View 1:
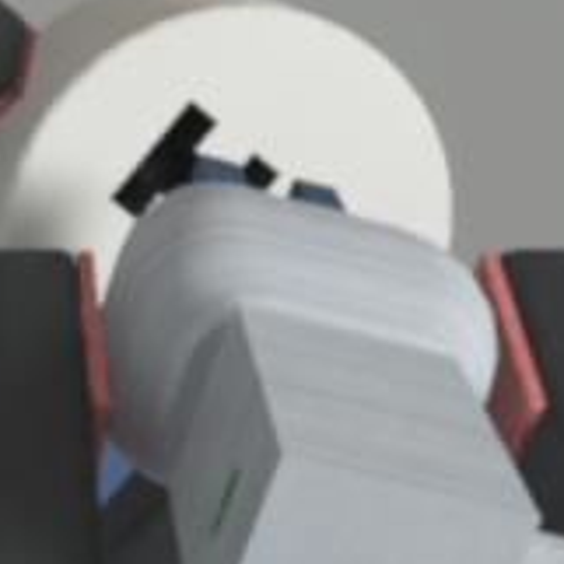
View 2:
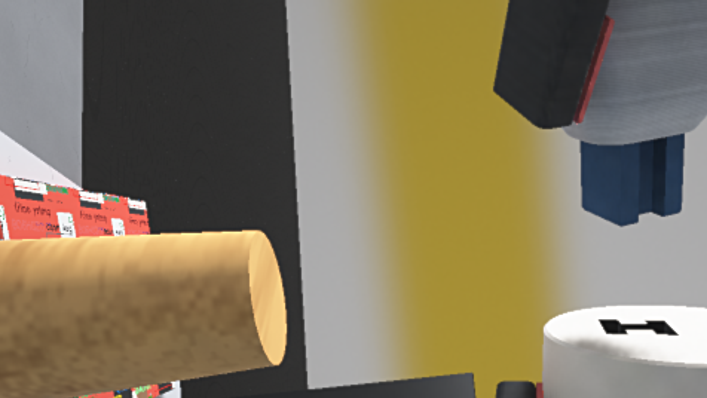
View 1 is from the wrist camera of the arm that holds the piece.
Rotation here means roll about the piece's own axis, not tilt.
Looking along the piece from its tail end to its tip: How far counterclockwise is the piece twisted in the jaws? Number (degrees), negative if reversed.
-14
